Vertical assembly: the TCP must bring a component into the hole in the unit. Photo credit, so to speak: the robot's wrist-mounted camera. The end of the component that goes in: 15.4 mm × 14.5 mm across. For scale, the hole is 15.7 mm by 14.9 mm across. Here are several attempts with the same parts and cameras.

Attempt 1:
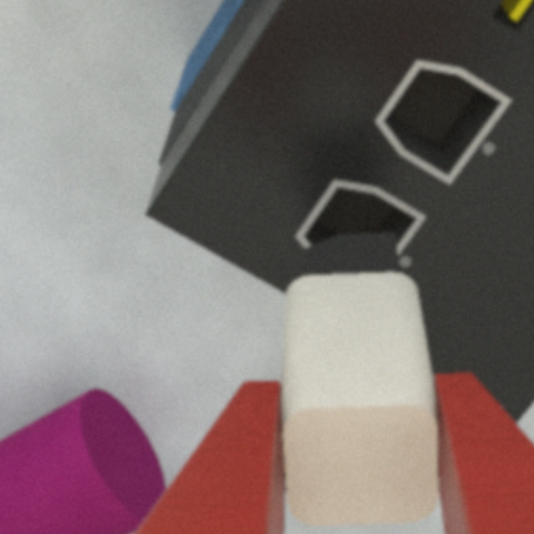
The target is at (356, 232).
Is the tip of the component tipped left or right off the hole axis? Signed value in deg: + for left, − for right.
0
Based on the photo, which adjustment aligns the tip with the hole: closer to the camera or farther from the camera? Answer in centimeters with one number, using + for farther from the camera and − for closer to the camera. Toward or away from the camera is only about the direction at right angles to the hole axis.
0.0
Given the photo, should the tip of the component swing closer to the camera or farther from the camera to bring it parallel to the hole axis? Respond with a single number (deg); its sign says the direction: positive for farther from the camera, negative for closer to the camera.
0

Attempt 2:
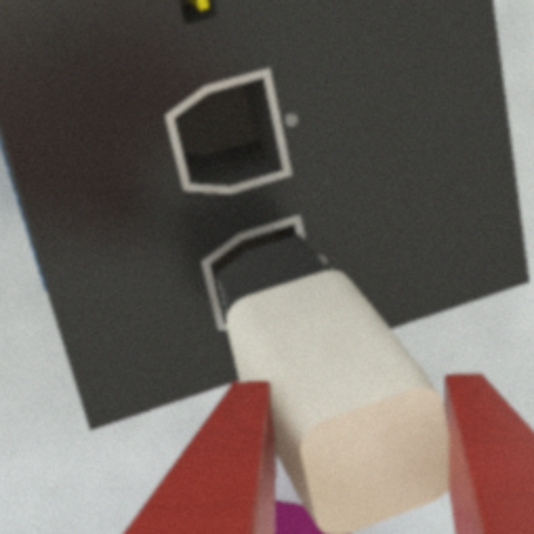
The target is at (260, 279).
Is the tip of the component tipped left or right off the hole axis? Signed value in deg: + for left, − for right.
0
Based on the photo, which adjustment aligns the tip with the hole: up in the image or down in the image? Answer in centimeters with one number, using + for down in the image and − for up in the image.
0.0
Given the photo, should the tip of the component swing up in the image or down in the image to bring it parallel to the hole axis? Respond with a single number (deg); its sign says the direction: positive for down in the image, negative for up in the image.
0

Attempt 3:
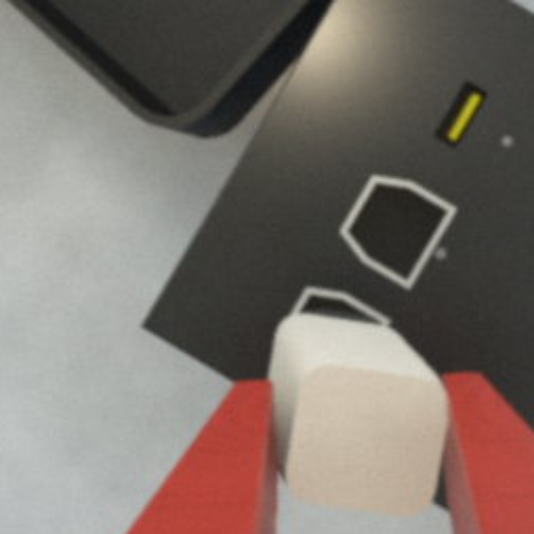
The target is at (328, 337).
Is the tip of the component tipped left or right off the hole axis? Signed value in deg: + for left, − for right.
8
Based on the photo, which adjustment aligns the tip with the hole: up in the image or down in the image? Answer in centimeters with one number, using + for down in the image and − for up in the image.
0.2
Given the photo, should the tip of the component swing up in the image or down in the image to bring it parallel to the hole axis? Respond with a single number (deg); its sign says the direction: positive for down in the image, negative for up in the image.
3

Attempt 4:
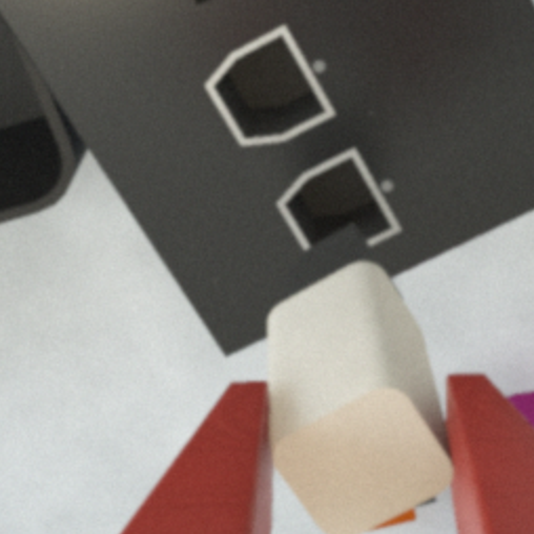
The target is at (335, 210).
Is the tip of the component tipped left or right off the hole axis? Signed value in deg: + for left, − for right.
2
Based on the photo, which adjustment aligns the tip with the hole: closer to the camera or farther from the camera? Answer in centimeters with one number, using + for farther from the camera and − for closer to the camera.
-0.2
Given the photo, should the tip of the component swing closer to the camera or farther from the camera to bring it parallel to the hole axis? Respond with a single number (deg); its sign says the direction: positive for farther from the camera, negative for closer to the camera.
-1

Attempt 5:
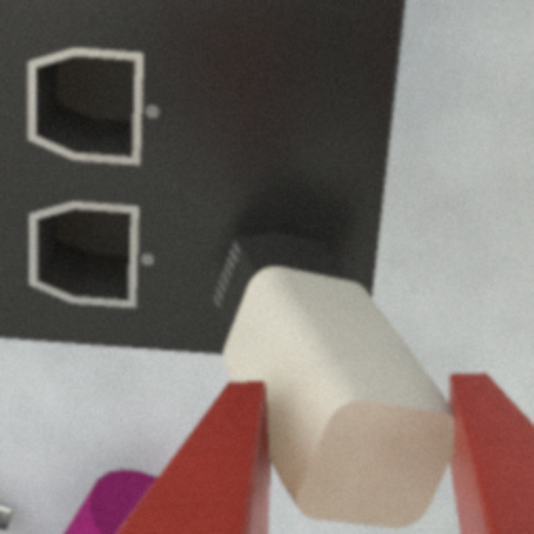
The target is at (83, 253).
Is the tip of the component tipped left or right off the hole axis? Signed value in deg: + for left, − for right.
18

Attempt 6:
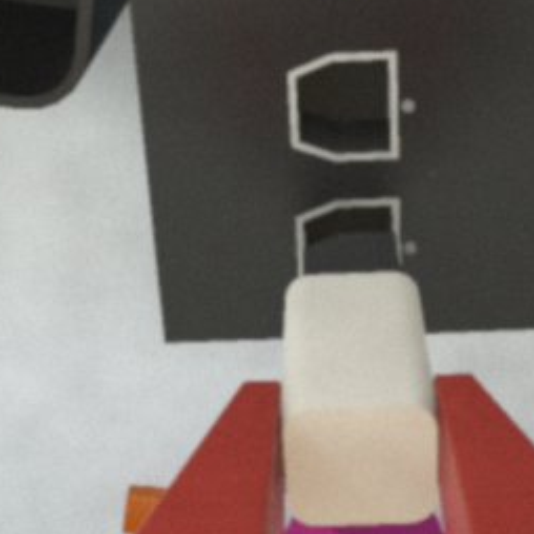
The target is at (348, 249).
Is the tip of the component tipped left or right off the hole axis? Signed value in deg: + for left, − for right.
0
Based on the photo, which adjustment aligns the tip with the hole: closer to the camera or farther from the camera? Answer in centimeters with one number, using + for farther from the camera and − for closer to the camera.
0.0
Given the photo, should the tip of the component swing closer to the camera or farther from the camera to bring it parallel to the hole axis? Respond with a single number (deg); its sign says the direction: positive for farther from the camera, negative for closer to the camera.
0

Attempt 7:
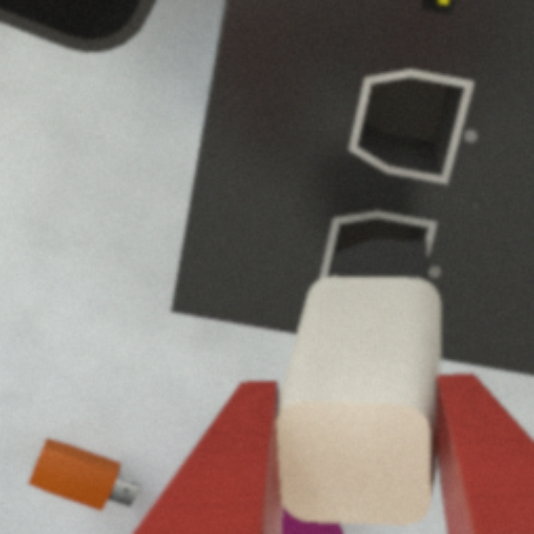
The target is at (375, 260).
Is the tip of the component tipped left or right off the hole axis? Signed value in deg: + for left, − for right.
-7
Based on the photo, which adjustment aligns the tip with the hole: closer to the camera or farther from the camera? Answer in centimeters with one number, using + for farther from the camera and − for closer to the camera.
0.2
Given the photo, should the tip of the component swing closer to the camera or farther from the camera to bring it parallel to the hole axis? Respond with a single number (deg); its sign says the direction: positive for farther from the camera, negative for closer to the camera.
-2

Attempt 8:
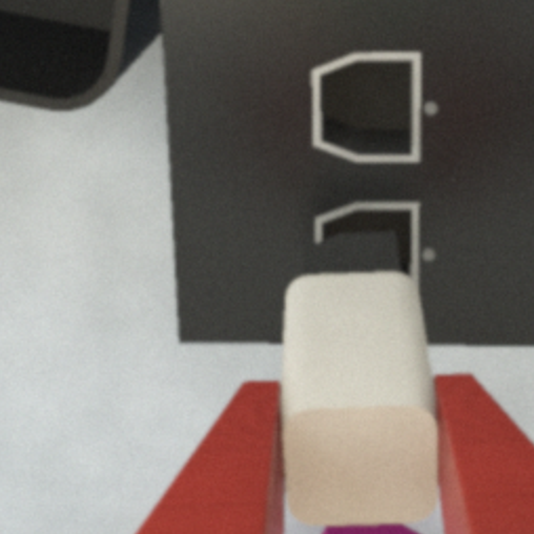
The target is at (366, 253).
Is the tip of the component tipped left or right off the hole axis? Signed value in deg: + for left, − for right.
3
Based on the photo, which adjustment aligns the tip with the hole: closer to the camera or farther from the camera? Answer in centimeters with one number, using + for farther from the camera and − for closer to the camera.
0.0
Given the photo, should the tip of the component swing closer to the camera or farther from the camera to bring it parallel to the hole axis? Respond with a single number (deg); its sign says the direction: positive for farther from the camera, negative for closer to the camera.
4
